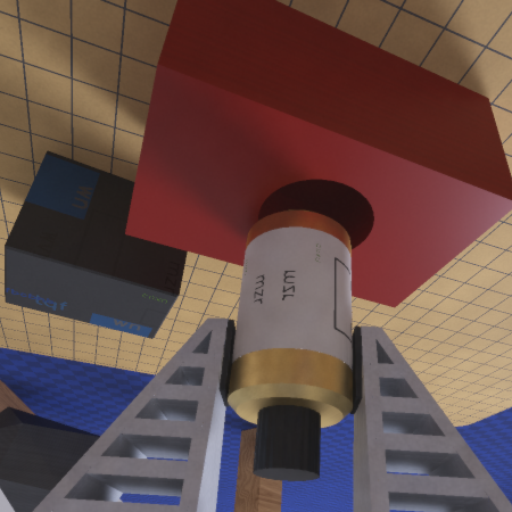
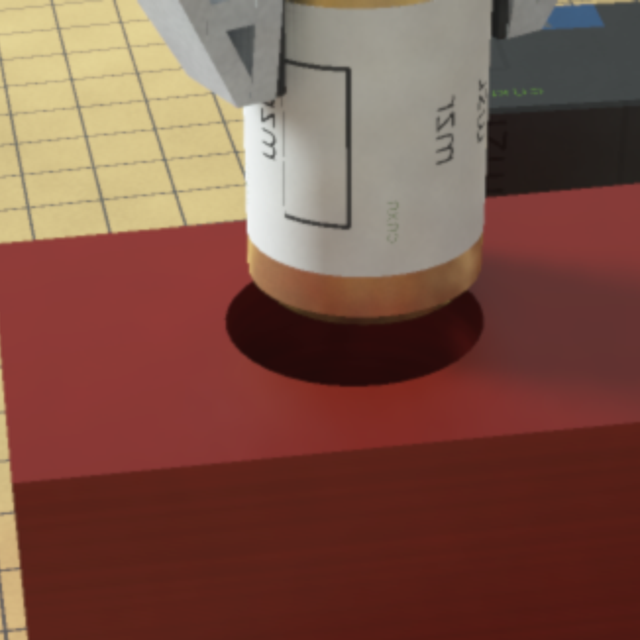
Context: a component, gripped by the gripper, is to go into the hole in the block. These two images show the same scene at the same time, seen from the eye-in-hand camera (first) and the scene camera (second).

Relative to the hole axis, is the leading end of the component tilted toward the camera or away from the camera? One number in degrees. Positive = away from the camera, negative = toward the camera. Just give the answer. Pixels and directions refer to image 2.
-2

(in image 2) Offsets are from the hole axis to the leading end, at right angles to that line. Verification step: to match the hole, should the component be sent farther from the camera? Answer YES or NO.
NO

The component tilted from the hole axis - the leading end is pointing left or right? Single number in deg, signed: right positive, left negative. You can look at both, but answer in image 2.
0
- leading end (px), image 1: (298, 238)
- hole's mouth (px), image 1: (315, 222)
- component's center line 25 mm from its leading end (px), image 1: (294, 325)
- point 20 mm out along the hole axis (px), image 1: (314, 289)
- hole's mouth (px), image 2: (353, 317)
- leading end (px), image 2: (364, 277)
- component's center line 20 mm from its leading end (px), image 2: (364, 113)
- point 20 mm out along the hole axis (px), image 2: (355, 156)
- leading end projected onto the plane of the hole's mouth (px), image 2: (364, 292)
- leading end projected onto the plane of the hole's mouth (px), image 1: (298, 233)

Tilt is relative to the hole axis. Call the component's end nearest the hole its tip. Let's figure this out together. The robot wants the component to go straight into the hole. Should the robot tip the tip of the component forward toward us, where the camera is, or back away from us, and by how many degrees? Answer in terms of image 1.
Back away from us, 2 degrees.

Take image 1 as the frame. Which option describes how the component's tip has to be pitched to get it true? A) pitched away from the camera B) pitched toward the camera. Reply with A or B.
A
